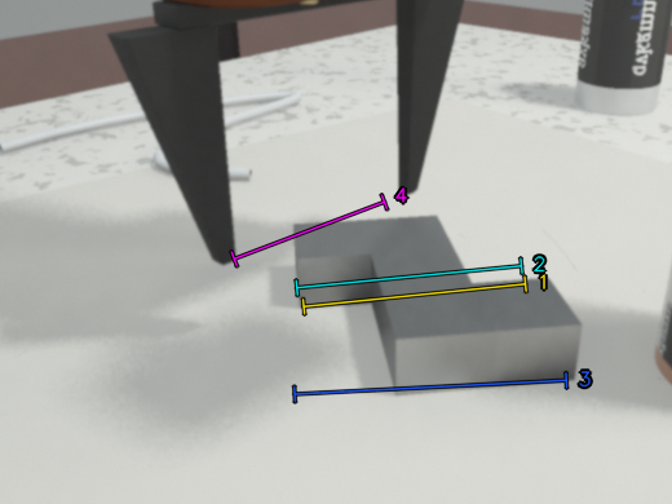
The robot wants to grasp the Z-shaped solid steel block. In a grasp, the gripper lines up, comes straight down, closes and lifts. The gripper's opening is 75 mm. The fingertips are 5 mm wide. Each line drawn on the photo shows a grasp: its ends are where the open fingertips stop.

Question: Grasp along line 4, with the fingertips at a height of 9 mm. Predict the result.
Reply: The fingers miss it, and close on air.
